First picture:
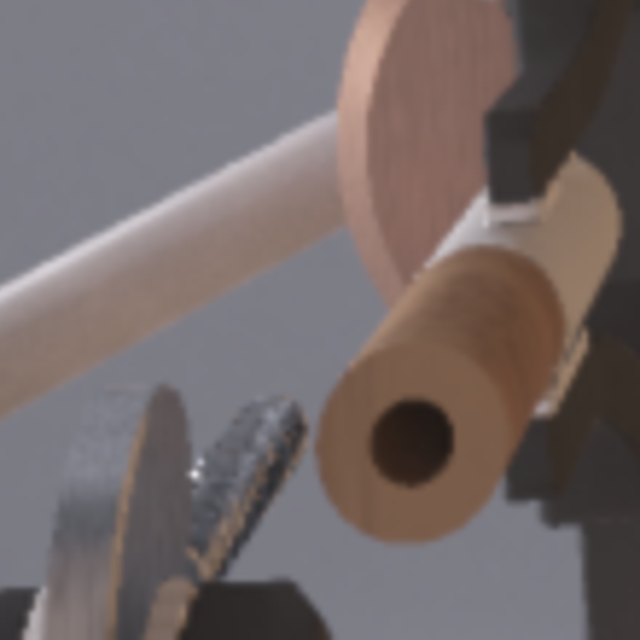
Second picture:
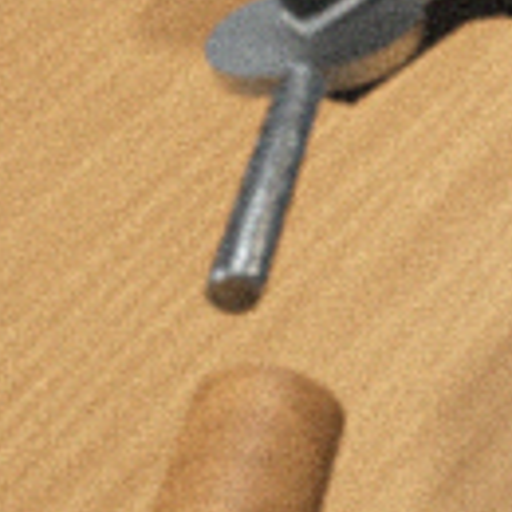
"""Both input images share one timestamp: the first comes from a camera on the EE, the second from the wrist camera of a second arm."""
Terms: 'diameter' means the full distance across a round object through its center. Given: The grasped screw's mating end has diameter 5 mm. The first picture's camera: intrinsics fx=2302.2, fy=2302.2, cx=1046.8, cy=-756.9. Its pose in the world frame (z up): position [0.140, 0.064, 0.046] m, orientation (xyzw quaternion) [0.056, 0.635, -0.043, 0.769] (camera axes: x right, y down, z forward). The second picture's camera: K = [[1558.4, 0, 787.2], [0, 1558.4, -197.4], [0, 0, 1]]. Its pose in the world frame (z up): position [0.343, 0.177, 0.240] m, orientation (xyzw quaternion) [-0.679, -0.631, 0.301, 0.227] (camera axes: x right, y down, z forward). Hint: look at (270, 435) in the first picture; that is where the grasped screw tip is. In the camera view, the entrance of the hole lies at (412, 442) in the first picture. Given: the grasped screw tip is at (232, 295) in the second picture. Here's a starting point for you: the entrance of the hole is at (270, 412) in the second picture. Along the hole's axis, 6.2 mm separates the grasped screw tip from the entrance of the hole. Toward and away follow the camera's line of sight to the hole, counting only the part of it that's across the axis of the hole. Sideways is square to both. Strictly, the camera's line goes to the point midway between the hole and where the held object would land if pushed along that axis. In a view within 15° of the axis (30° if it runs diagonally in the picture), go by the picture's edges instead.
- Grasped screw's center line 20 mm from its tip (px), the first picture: (198, 534)
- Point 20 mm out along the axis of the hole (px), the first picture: (329, 574)
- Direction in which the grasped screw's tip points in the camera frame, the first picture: [-0.13, 0.23, 0.96]
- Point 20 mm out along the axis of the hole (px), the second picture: (330, 226)
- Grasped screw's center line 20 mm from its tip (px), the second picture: (282, 141)
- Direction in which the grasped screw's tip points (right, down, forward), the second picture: [0.08, 0.45, -0.89]
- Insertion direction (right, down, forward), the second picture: [0.00, 0.54, -0.84]
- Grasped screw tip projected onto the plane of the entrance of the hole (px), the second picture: (209, 357)
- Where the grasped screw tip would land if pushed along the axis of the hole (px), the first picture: (298, 400)
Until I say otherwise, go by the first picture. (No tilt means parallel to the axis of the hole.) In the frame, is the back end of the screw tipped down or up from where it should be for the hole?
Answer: up
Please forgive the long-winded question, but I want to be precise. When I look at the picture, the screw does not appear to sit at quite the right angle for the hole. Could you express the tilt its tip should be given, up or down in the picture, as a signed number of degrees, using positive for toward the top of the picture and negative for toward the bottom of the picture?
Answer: +5°
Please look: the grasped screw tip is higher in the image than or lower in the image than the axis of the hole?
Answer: Higher
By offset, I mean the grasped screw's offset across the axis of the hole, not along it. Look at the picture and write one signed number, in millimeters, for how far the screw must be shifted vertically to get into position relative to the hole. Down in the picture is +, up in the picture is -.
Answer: +3 mm
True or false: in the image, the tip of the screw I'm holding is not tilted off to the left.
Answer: False
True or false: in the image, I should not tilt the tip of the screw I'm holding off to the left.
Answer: True
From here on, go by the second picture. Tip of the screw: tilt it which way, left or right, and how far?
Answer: 2° to the left
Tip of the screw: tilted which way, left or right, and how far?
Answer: 2° to the right
